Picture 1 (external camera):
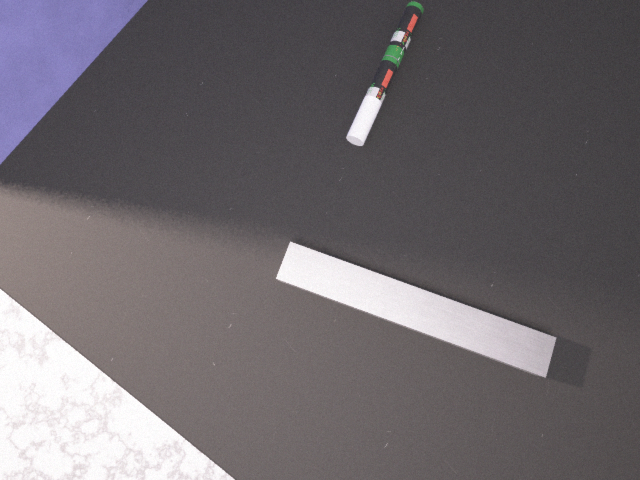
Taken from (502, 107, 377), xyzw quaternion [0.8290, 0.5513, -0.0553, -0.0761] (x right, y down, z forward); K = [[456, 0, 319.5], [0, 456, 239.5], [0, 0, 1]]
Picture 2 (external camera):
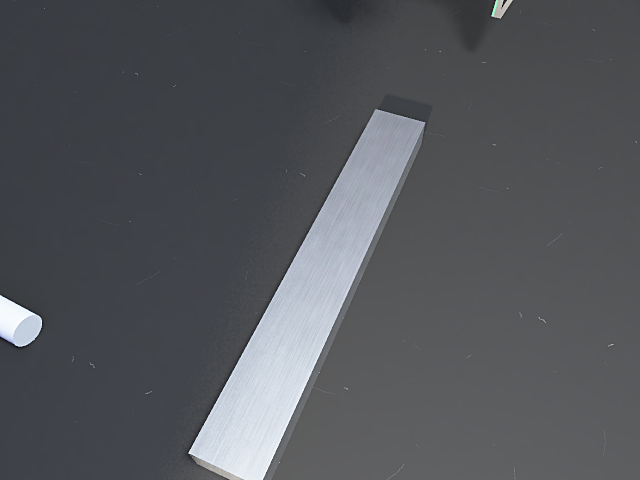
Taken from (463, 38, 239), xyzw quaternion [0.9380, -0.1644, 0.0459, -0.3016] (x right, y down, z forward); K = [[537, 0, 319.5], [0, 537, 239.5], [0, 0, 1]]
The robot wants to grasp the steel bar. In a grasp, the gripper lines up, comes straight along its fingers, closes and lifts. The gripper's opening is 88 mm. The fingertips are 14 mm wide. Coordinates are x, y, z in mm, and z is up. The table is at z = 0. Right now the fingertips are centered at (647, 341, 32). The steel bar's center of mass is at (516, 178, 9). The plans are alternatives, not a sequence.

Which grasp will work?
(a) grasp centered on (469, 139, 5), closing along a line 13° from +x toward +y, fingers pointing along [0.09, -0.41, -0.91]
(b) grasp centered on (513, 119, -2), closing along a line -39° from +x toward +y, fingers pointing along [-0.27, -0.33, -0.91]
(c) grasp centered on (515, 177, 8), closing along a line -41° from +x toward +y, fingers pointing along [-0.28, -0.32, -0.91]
(c)

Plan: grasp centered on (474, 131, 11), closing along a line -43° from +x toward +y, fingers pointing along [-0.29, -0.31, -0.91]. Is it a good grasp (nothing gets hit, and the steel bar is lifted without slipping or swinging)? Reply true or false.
false

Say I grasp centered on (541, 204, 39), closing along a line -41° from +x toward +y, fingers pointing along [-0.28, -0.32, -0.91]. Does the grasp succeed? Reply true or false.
false

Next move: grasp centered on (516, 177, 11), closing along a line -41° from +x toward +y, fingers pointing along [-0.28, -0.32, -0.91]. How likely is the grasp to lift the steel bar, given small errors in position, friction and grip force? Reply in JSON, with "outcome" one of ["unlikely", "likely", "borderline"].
{"outcome": "likely"}

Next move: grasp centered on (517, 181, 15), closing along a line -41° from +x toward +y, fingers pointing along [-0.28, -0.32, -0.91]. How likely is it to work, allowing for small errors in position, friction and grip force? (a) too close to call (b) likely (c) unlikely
b
